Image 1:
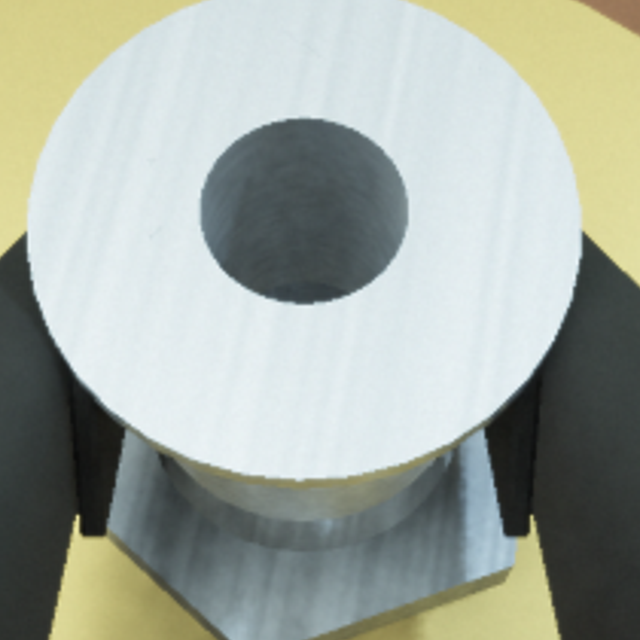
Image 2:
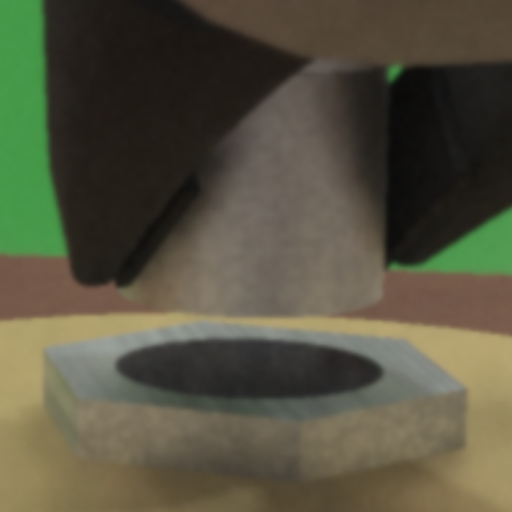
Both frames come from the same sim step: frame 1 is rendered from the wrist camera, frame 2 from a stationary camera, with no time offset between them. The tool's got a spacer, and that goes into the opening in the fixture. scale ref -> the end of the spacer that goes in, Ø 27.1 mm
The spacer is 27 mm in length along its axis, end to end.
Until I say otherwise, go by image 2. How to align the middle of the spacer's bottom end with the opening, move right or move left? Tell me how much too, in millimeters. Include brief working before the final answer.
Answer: Leading end at x=250, y=290, opening at x=248, y=367
Gap along the axis ≈ 8.2 mm
Pushed straight in, it lands at x=248, y=367
Its miss has a component of 0.0 px left
Scale that way ≈ 9.7 px/mm
Offset = 0.0 / 9.7 = 0.0 mm
Answer: 0.0 mm

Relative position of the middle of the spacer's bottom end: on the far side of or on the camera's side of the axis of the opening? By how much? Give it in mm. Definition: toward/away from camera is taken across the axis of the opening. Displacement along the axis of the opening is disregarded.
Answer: 0.0 mm
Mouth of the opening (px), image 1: x=305, y=392
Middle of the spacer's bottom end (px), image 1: x=305, y=358
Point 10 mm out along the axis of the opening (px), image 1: x=305, y=350
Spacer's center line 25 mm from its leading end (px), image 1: x=304, y=222
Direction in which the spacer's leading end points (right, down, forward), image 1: [0.00, 0.49, 0.87]
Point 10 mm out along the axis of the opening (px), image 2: x=250, y=273
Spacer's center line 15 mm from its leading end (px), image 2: x=253, y=148
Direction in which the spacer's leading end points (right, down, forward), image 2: [0.01, 0.98, 0.20]
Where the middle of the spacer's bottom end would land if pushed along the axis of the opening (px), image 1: x=305, y=392
